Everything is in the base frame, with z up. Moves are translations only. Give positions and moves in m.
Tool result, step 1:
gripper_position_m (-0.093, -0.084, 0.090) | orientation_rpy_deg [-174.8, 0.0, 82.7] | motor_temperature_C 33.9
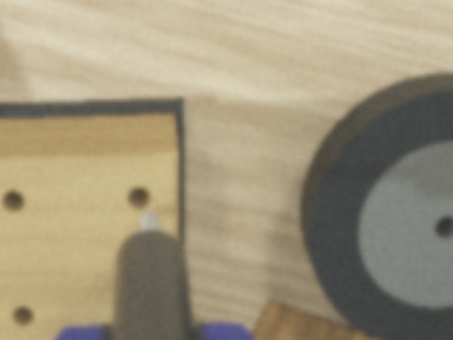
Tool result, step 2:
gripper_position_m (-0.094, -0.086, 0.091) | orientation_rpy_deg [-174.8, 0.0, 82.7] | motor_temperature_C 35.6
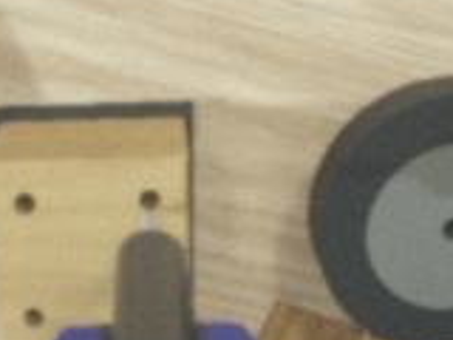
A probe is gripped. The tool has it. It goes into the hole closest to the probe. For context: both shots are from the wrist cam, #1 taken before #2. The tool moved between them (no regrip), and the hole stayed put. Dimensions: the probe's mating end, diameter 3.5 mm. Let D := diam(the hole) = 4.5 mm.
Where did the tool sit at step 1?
(-0.093, -0.084, 0.090)
